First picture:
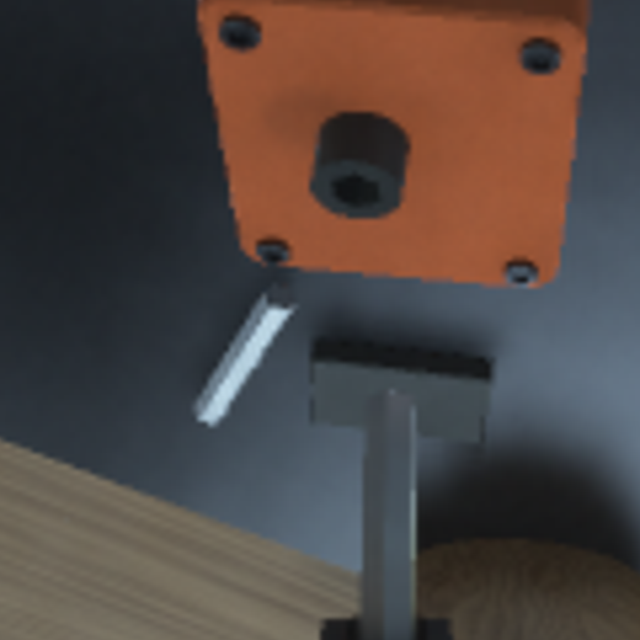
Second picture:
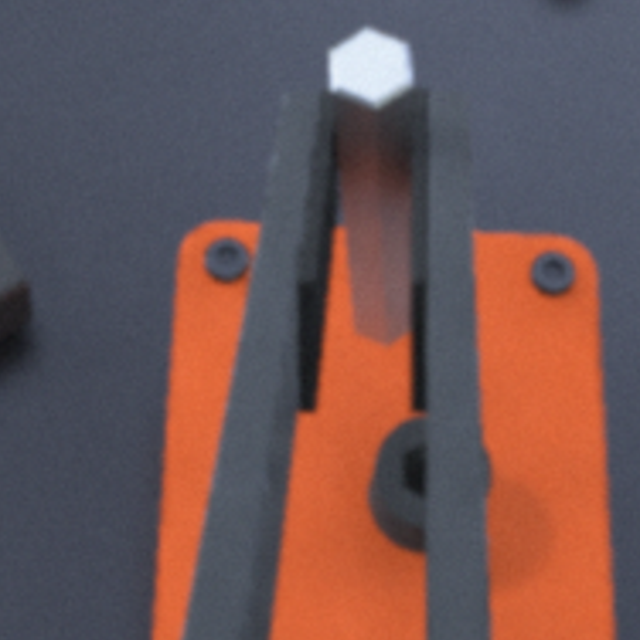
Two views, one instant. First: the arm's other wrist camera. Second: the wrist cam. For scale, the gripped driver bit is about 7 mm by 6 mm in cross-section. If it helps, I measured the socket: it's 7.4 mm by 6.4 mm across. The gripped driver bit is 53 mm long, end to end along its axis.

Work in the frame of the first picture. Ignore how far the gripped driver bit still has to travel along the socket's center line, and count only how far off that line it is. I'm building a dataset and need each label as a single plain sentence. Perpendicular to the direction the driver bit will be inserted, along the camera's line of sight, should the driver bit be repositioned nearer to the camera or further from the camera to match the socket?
It should be repositioned nearer to the camera.

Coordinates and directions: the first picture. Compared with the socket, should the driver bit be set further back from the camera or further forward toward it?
Further forward

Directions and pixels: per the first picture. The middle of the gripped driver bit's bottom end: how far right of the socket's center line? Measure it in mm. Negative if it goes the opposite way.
8.4

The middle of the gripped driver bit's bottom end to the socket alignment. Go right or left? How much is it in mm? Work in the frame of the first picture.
left, 8.4 mm

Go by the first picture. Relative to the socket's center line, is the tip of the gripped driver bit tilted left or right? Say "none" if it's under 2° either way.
left

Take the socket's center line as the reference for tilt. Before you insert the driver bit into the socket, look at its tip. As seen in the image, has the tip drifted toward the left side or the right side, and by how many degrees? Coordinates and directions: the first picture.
The left side, 6 degrees

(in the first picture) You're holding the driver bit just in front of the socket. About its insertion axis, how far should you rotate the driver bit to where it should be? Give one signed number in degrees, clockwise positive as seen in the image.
+6°

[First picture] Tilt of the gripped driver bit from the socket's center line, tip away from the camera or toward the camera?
away

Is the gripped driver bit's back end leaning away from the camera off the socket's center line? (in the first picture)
no
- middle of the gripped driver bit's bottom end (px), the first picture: (390, 401)
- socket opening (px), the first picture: (356, 191)
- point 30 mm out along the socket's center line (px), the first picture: (325, 383)
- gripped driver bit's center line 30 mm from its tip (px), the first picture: (387, 614)
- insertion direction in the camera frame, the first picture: [0.11, -0.89, 0.45]
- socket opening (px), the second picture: (433, 470)
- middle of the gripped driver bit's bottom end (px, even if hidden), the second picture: (384, 313)
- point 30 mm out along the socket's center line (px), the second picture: (467, 364)
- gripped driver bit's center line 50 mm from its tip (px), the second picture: (371, 85)
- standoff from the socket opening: 28.8 mm
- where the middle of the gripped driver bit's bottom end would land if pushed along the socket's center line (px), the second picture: (360, 420)
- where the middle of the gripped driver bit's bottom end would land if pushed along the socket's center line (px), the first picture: (415, 220)

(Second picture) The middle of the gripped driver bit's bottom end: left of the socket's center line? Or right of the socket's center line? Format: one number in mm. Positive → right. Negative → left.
-8.9

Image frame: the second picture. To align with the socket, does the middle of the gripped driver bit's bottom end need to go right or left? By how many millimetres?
right, 8.9 mm

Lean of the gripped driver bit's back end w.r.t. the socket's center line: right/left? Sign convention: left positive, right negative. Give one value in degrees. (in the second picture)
5

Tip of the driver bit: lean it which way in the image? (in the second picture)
Left
